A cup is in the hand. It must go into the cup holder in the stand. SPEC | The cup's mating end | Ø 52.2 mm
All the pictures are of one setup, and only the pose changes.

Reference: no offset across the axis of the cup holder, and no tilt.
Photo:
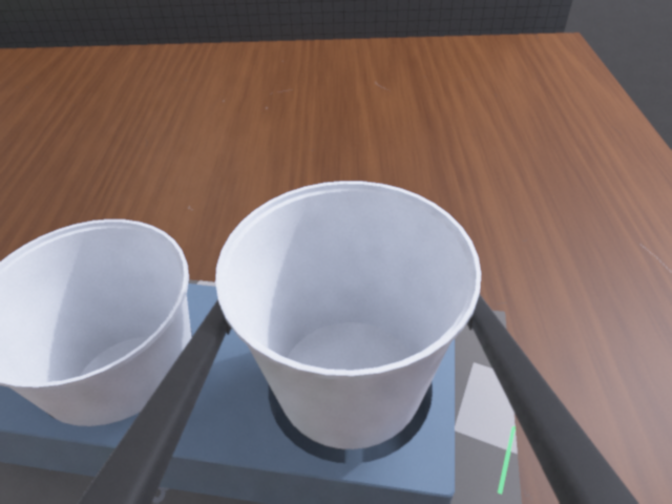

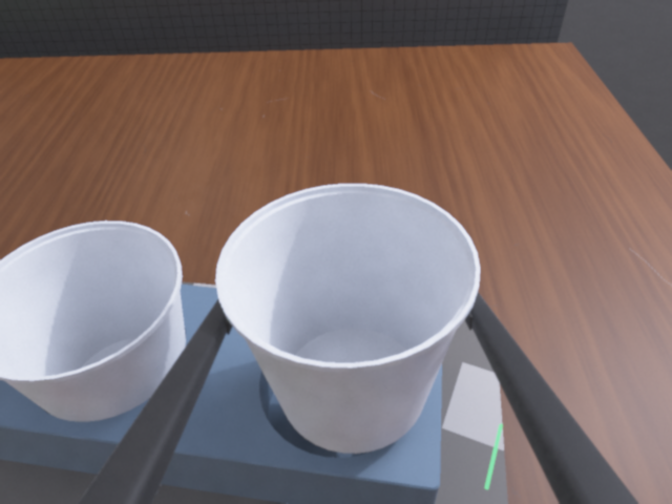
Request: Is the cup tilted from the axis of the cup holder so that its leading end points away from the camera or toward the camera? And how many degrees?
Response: toward, 2°
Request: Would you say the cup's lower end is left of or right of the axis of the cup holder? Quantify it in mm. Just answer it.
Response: right, 5 mm
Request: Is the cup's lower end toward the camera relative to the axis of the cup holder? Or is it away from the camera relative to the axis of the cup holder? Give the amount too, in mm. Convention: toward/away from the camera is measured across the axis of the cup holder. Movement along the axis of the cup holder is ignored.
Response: toward, 5 mm
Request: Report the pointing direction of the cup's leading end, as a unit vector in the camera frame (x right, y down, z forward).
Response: [0.05, 0.74, 0.67]

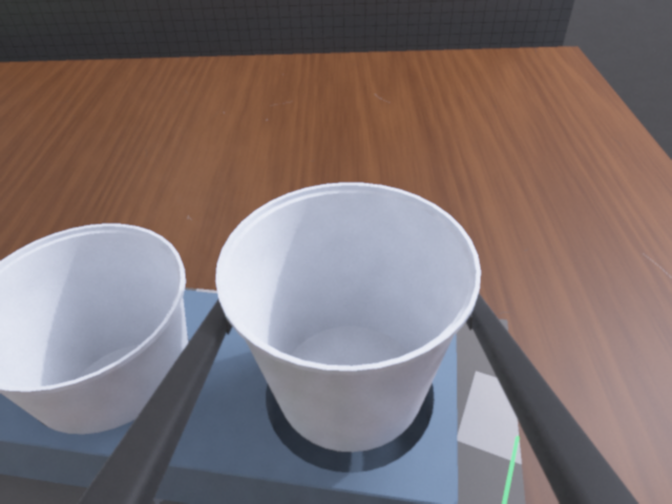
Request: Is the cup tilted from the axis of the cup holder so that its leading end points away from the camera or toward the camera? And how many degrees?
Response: 0°
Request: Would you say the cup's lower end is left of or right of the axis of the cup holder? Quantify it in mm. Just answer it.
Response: 0 mm
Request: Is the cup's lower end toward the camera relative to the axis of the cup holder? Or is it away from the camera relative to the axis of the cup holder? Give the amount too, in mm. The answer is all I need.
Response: away, 3 mm
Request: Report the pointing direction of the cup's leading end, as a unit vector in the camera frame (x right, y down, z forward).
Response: [0.03, 0.73, 0.69]

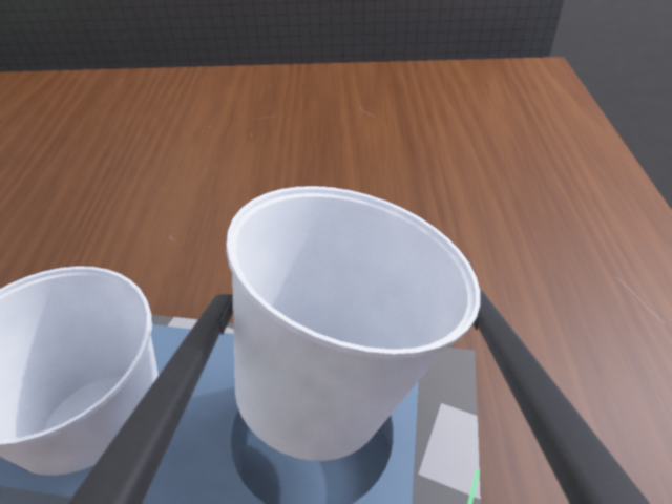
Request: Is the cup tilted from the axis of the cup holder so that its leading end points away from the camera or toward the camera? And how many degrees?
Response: toward, 6°
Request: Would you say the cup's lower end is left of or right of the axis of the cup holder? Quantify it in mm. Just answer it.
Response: right, 1 mm
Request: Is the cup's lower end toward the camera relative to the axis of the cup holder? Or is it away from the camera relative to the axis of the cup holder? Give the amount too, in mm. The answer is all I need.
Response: away, 4 mm
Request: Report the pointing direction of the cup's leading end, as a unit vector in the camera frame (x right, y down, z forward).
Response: [-0.25, 0.78, 0.57]

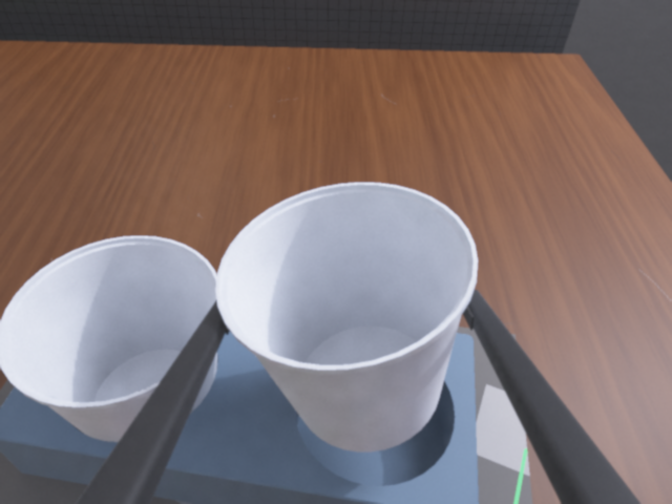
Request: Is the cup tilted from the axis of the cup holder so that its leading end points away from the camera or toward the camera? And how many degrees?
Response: toward, 1°
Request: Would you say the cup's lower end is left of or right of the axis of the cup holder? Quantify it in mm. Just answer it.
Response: left, 4 mm
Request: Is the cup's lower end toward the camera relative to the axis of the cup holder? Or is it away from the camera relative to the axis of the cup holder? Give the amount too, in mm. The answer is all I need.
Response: away, 1 mm
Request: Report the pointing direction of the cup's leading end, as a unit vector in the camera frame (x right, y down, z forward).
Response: [0.15, 0.73, 0.67]
